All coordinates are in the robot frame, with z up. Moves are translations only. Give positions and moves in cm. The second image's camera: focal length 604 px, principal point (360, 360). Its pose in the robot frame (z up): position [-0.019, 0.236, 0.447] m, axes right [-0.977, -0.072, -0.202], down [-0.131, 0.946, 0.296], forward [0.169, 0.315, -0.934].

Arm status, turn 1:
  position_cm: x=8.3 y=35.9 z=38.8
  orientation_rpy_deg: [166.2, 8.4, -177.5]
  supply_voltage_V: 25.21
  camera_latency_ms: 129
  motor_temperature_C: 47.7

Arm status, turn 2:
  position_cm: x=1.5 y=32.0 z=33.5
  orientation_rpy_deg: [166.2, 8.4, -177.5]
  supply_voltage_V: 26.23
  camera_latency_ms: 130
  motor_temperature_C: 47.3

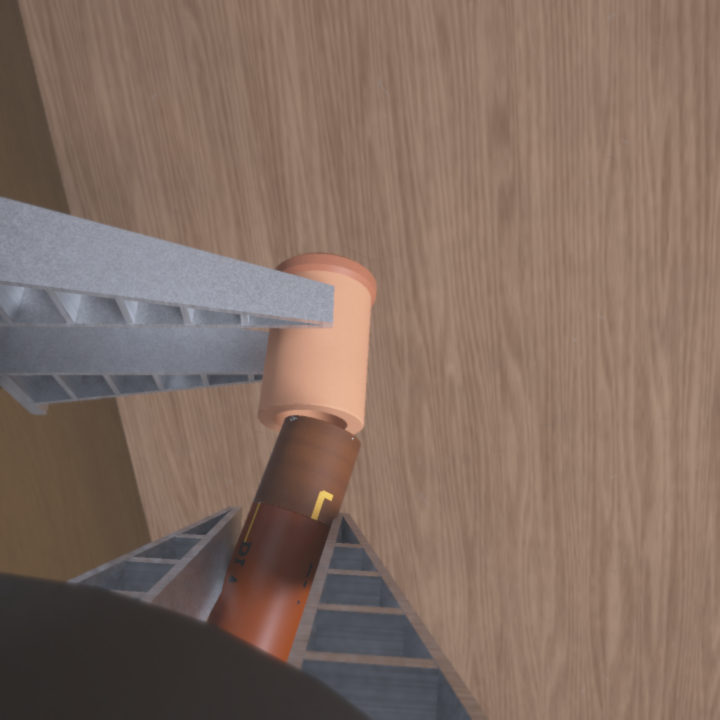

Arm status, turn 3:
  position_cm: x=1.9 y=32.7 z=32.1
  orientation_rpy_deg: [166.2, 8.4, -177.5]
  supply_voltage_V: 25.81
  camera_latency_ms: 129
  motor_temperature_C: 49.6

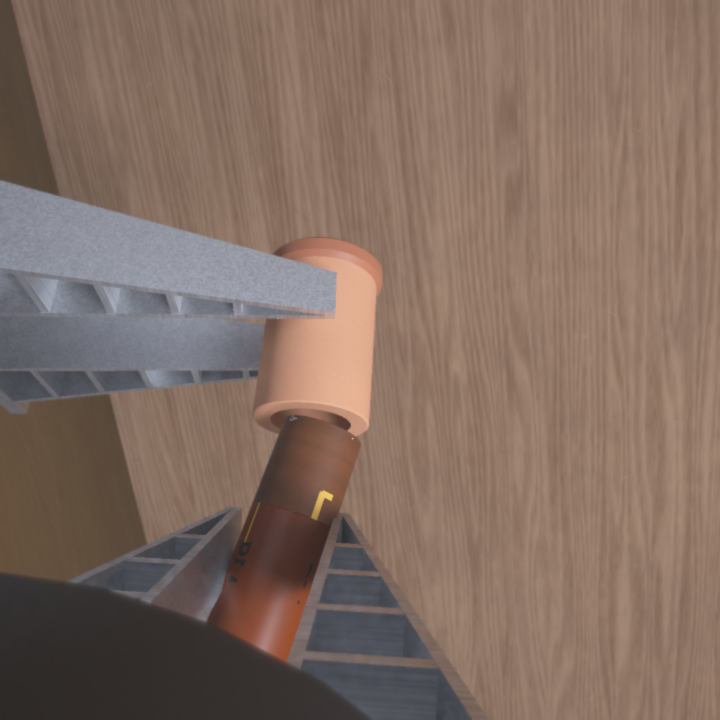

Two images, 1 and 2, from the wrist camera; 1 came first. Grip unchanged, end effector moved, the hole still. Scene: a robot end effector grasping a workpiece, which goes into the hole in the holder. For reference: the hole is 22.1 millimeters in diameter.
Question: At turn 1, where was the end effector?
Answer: x=8.3 y=35.9 z=38.8
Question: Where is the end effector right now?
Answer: x=1.9 y=32.7 z=32.1
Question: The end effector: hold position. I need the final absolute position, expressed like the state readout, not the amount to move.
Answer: x=1.9 y=32.7 z=32.1
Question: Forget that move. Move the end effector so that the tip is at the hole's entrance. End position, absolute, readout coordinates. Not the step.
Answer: x=2.4 y=32.8 z=31.5
